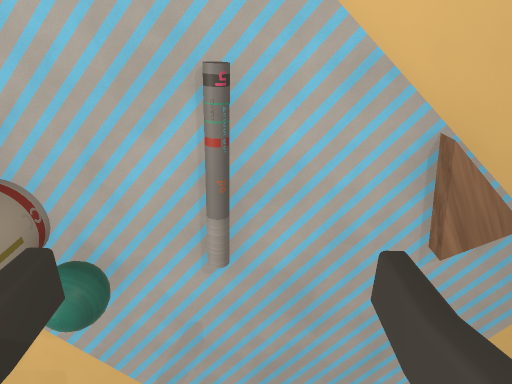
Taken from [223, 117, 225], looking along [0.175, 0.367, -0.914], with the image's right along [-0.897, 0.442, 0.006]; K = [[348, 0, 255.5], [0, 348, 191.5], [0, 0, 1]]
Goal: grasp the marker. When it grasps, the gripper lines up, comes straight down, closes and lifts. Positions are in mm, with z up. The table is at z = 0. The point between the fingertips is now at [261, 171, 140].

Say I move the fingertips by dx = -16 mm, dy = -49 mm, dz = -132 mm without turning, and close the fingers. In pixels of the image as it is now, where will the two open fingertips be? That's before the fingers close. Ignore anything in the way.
[142, 62] and [302, 64]

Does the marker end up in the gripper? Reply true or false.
true

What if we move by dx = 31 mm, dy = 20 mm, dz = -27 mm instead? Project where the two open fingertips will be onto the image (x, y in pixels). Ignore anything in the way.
[65, 297] and [297, 299]

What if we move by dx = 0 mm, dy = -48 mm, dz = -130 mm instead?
[119, 77] and [278, 79]
